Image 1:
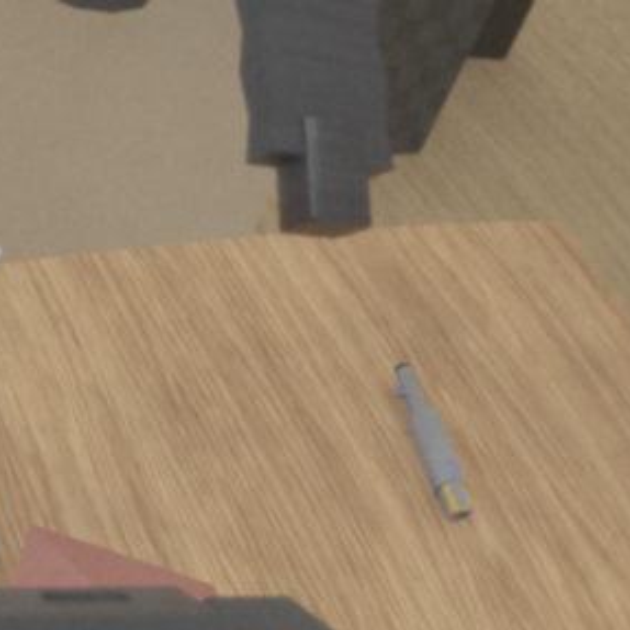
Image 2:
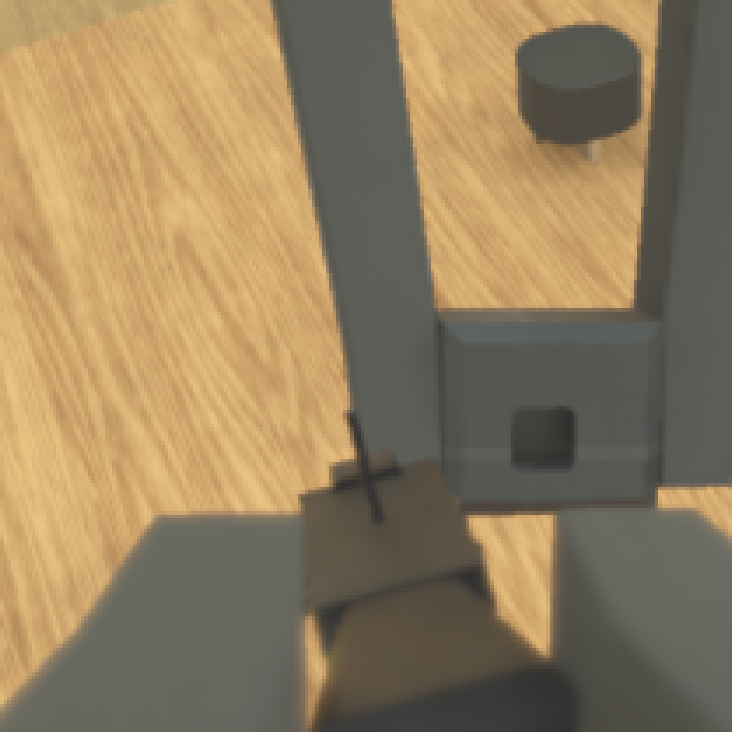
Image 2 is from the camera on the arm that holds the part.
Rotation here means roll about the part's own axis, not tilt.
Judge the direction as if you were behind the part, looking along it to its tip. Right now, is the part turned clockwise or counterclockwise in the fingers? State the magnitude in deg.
14 deg counterclockwise
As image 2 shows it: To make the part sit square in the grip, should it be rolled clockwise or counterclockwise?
Clockwise
